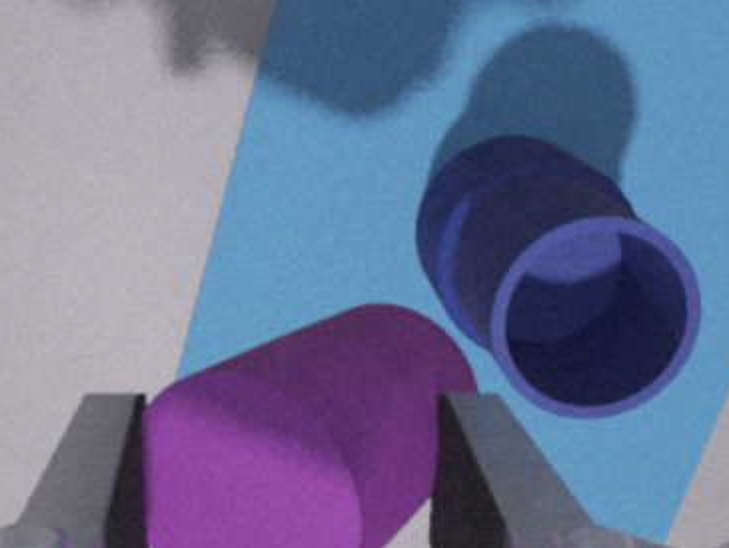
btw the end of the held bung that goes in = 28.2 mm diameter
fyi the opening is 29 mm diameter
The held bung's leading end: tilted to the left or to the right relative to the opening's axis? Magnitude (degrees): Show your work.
Leading end at (388, 397)
30 mm back along its center line: (276, 475)
If it were straight, that would be at (416, 484)
The difference has a component of 137.6 px to the left
At about 8.87 px/mm, that's 137.6 / 8.87 = 15.5 mm
Its tail end leans asin(15.5 / 30) = 31° that way, so its leading end points to the right
Answer: right, 31°
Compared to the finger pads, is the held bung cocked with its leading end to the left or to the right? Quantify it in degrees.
right, 31°
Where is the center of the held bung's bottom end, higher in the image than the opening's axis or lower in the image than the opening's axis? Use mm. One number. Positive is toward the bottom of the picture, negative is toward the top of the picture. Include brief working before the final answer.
Leading end at (388, 397), opening at (596, 321)
Gap along the axis ≈ 37.0 mm
Pushed straight in, it lands at (364, 323)
Its miss has a component of 2.8 px toward the bottom of the picture
Scale that way ≈ 6.08 px/mm
Offset = 2.8 / 6.08 = 0.5 mm
Answer: 0.5
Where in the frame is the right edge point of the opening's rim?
(686, 321)
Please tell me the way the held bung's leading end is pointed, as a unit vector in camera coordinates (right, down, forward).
[0.53, -0.33, 0.78]
